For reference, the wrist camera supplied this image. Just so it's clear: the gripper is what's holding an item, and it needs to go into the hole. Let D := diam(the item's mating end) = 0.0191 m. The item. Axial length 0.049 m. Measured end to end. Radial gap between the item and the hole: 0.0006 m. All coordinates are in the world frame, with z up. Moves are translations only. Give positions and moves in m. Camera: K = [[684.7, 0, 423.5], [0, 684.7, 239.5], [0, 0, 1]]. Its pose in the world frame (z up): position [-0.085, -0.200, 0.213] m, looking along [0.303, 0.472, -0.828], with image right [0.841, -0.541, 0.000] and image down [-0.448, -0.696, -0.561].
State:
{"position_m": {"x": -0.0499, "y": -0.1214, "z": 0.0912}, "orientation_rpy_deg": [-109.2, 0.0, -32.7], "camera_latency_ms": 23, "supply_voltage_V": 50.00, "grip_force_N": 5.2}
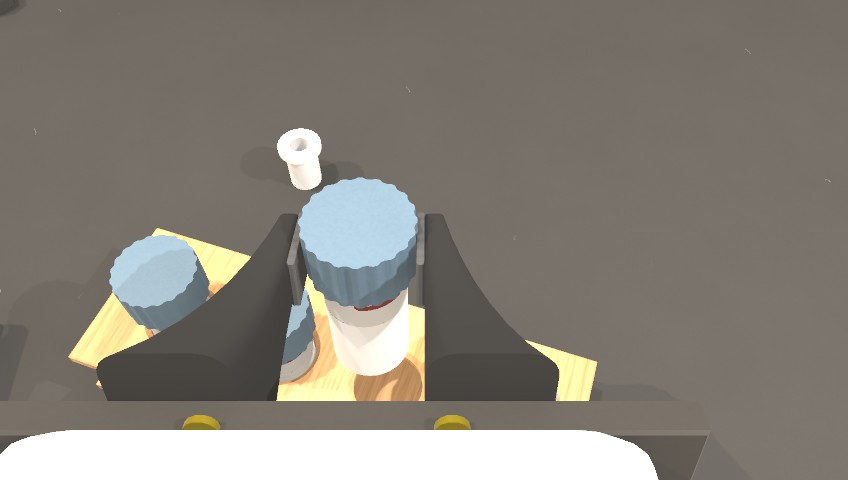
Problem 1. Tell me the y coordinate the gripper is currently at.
-0.1214
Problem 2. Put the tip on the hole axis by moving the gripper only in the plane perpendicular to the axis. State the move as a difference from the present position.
{"x": 0.0029, "y": -0.0005, "z": 0.0000}
